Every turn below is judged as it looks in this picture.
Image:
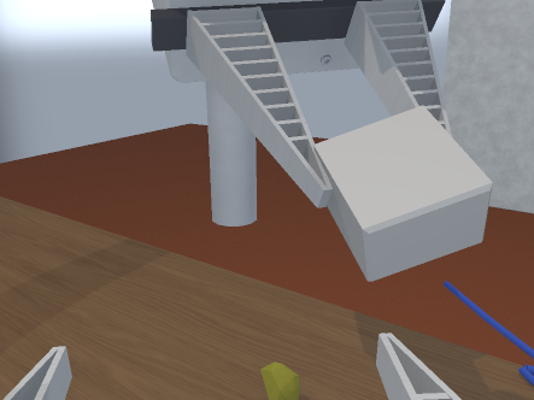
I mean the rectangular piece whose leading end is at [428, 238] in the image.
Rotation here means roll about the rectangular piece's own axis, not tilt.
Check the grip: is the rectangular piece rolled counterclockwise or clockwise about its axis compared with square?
counterclockwise
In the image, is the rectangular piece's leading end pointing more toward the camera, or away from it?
toward
